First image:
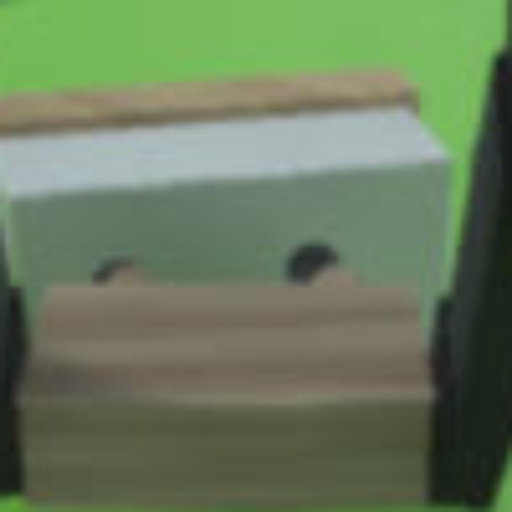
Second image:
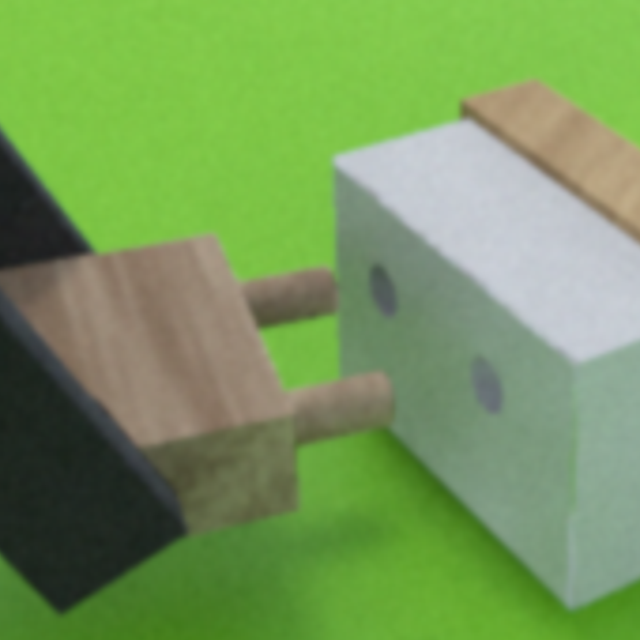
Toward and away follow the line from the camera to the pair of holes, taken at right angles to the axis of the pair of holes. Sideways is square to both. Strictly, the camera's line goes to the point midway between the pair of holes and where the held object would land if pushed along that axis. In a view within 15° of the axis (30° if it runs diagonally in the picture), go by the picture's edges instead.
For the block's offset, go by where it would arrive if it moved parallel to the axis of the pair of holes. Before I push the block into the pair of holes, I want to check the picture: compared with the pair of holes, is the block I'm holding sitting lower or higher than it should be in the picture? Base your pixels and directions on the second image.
higher
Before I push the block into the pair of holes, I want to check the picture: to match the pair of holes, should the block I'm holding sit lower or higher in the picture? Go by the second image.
lower
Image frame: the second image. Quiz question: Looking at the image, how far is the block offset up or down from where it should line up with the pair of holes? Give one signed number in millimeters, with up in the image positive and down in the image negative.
+3 mm
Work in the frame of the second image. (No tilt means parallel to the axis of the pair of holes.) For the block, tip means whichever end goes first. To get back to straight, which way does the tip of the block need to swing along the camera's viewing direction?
Away from the camera
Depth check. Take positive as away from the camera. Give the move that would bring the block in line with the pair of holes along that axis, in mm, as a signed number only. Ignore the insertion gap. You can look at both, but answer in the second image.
+2
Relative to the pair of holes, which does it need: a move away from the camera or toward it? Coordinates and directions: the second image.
away
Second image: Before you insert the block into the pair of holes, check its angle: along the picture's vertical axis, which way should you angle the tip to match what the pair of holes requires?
Up
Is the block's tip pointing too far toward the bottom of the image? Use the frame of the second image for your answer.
Yes
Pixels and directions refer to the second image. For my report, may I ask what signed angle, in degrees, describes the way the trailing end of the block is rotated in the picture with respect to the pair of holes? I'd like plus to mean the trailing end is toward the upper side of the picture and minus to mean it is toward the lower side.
+8°
